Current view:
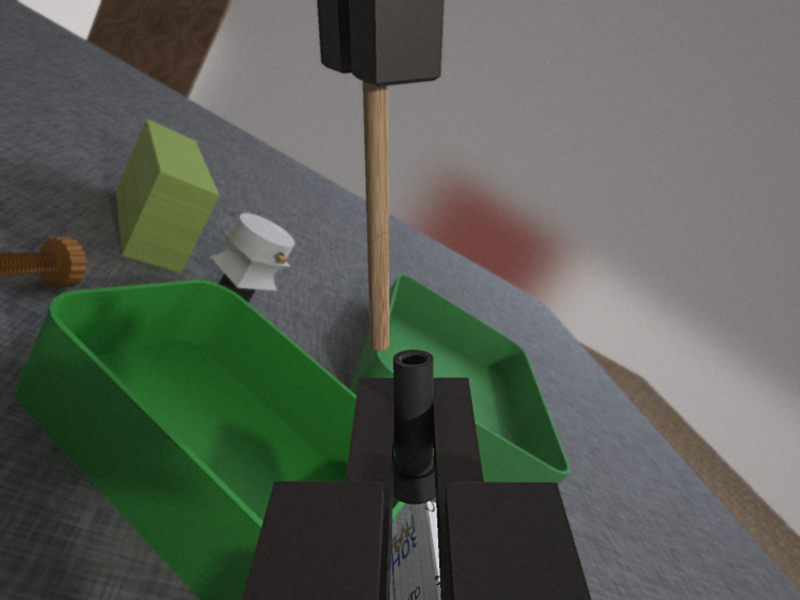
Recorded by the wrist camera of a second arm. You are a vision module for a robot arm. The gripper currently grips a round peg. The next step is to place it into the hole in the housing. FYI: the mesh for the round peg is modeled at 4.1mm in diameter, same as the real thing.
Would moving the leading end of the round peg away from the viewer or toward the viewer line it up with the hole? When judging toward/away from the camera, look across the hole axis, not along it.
toward
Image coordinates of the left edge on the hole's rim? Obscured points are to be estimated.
(401, 358)
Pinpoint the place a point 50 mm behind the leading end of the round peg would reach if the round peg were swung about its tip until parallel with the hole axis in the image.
(371, 98)
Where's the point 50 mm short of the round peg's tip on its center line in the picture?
(375, 104)
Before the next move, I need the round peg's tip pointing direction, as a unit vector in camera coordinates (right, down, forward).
[0.00, 0.85, 0.53]
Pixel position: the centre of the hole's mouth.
(413, 358)
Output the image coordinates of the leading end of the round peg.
(379, 345)
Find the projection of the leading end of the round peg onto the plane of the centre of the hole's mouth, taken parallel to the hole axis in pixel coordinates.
(379, 351)
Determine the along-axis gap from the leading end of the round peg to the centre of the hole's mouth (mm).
1 mm
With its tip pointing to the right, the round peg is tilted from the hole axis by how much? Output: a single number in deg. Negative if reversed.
-1
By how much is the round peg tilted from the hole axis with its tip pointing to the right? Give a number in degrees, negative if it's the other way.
-1
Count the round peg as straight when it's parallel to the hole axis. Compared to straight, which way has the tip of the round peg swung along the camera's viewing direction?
Away from the camera
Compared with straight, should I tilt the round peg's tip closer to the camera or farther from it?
Closer to the camera.
